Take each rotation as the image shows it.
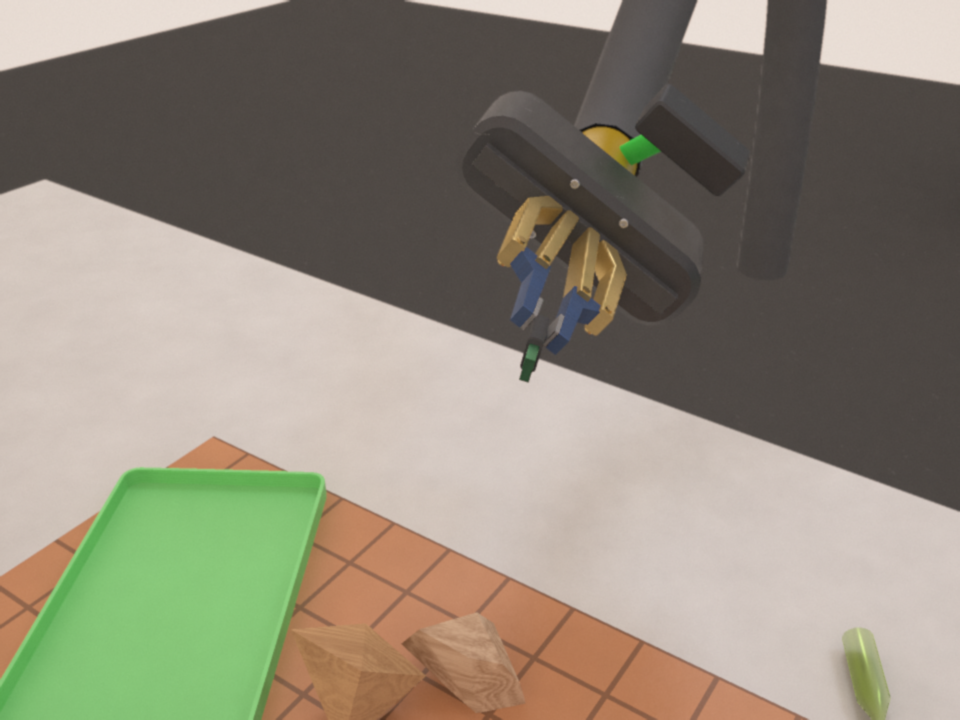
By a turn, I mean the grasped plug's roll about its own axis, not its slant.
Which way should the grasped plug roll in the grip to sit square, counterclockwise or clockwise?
clockwise
